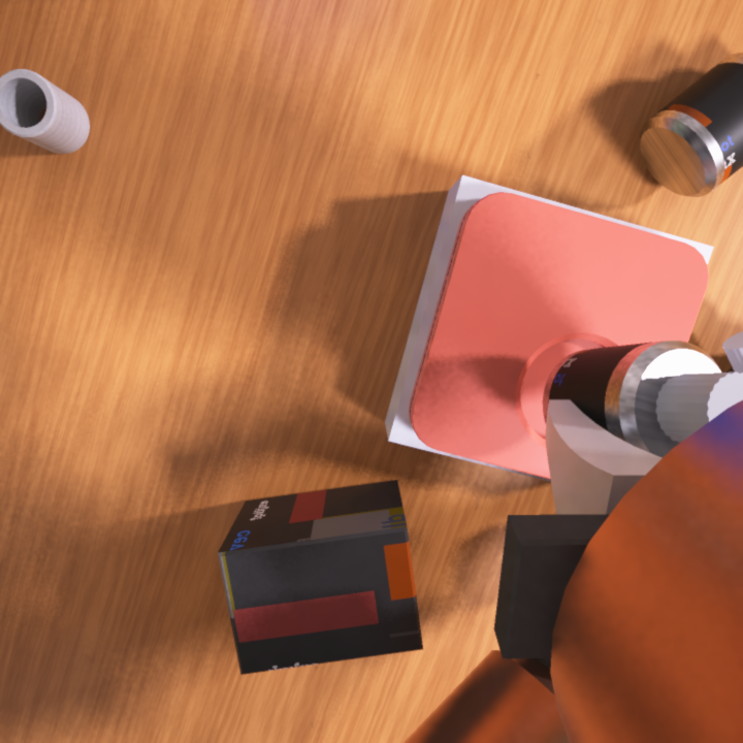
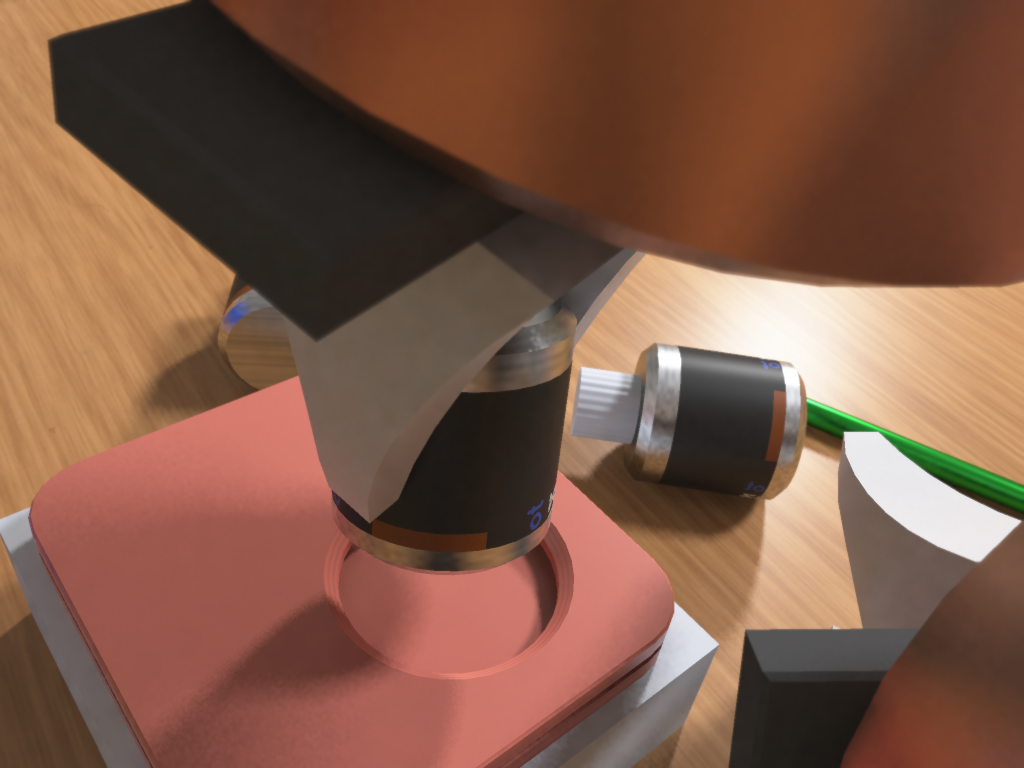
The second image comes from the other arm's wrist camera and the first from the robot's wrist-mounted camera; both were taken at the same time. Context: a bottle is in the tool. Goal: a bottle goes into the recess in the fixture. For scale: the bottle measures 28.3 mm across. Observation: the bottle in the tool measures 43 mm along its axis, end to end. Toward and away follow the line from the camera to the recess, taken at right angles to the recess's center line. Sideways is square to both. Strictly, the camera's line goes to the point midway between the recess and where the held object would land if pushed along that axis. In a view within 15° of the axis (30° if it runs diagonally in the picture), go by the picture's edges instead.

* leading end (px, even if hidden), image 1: (586,404)
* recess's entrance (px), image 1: (577,394)
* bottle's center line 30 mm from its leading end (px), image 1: (679,408)
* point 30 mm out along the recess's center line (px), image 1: (630,420)
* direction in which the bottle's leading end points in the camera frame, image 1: [-0.26, 0.03, 0.97]
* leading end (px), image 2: (441,519)
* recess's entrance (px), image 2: (450,567)
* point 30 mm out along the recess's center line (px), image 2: (465,413)
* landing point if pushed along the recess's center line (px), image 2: (436,580)
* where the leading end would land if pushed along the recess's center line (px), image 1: (566,394)
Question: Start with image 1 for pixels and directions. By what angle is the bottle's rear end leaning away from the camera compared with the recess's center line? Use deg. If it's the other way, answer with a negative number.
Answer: 8
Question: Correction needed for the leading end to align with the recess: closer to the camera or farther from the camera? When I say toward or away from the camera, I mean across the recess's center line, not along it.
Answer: farther
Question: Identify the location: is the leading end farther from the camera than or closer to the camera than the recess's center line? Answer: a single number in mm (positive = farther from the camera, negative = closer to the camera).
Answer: -2.8
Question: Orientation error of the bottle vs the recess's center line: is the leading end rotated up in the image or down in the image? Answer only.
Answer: down
